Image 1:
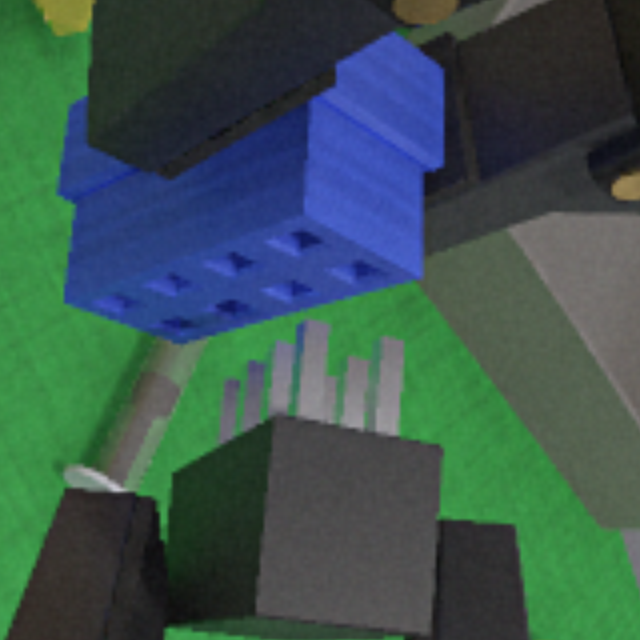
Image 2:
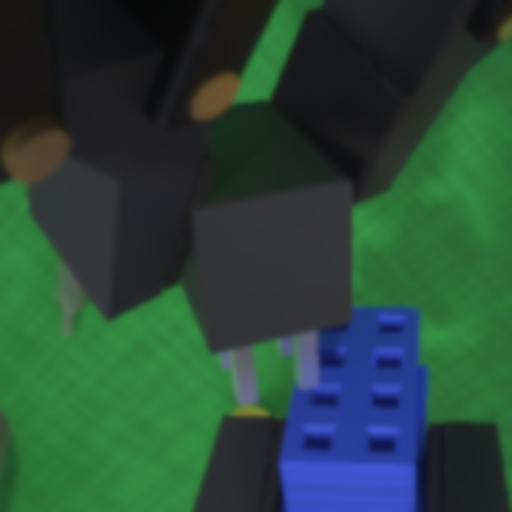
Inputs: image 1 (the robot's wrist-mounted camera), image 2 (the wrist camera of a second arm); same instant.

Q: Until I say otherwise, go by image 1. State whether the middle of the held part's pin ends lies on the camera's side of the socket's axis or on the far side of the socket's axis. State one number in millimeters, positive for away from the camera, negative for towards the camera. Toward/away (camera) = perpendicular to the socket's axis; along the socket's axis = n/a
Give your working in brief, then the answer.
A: Image 1: leading end at (304, 362), socket at (232, 289)
Image 2: leading end at (251, 340), socket at (357, 375)
Let g be the gap along the axis, d the offset away from image 1's camera, and s the offset to the right in image 1
s ≈ 7.6 mm
In image 1 it looks 7.3 mm out along the axis: 0.93 g + 0.38 d - 0.01 s = 7.3
In image 2 it looks -14.4 mm across the axis (right is positive): -0.65 d - 0.76 s = -14.4
Solving: g = 2.5 mm, d = 13.3 mm
So: 13.3
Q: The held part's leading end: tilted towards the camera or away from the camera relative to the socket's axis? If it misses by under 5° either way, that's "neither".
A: neither
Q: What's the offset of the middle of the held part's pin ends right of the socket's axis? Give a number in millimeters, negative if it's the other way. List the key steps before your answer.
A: Leading end at (304, 362), socket at (232, 289)
Gap along the axis ≈ 2.6 mm
Pushed straight in, it lands at (305, 339)
Its miss has a component of 74.9 px right
Scale that way ≈ 9.91 px/mm
Offset = 74.9 / 9.91 = 7.6 mm
So: 7.6
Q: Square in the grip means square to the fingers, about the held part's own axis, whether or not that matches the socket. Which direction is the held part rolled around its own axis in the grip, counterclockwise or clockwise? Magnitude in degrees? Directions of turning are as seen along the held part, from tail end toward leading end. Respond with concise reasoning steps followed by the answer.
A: Across its leading end, its midline runs from (258, 353) to (348, 372)
Square in the fingers, that would run from (255, 359) to (353, 366)
So it's rolled about 25° clockwise
So: 25° clockwise
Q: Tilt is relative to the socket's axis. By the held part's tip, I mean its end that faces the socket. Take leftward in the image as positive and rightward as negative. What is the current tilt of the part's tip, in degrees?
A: -3°
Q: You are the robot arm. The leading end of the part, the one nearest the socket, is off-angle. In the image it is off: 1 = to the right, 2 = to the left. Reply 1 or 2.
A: 1
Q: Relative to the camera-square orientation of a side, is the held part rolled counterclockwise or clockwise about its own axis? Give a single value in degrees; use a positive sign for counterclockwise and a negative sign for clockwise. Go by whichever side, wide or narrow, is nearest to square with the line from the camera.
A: -21
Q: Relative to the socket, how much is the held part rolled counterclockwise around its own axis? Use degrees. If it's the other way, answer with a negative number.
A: 26
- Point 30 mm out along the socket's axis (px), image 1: (214, 603)
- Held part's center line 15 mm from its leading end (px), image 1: (290, 501)
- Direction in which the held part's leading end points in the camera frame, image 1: [0.08, -0.99, 0.15]
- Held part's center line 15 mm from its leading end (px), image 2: (242, 243)
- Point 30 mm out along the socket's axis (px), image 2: (351, 170)
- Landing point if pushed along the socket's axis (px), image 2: (253, 355)
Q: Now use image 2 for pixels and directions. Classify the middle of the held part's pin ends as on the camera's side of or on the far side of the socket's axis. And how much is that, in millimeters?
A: 6.4 mm to the far side
